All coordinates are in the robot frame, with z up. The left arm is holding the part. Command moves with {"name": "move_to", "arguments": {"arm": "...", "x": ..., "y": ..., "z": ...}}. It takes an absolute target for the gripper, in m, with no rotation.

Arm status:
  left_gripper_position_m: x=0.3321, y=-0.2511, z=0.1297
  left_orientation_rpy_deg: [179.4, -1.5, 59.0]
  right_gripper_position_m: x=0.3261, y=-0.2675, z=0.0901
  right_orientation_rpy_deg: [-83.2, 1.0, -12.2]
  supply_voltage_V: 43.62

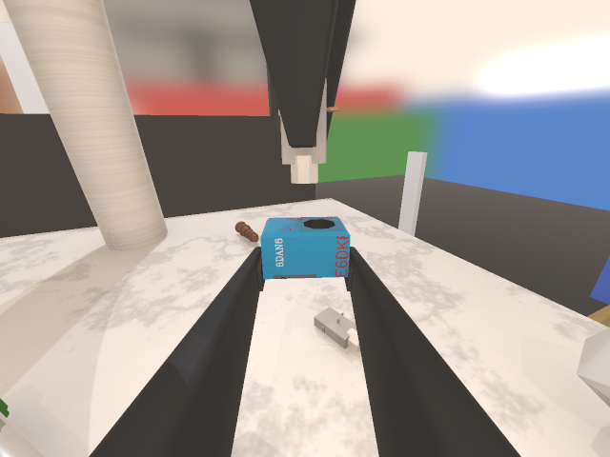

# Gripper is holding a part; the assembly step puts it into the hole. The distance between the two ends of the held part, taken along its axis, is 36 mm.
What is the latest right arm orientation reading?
[-83.2, 1.0, -12.2]

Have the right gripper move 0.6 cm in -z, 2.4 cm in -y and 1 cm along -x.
{"name": "move_to", "arguments": {"arm": "right", "x": 0.3161, "y": -0.2915, "z": 0.0841}}
